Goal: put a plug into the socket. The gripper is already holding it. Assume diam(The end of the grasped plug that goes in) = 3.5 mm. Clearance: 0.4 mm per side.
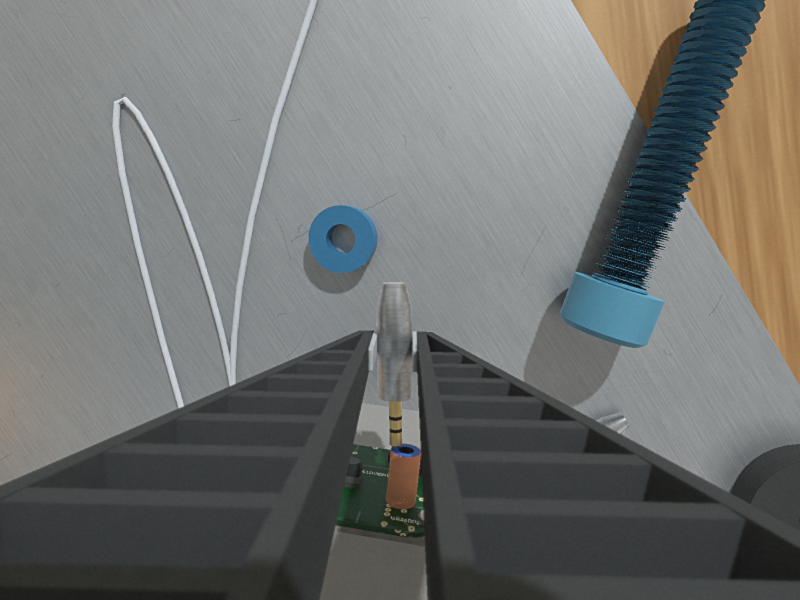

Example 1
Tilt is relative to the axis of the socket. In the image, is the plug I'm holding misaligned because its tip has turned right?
Yes
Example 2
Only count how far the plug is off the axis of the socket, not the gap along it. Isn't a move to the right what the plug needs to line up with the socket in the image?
Yes
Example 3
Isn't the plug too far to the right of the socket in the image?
No
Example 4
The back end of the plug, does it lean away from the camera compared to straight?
Yes
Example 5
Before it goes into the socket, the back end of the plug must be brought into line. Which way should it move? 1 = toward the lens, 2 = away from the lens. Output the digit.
1
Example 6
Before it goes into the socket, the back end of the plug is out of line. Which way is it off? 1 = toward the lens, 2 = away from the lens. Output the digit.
2
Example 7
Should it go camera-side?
Yes.
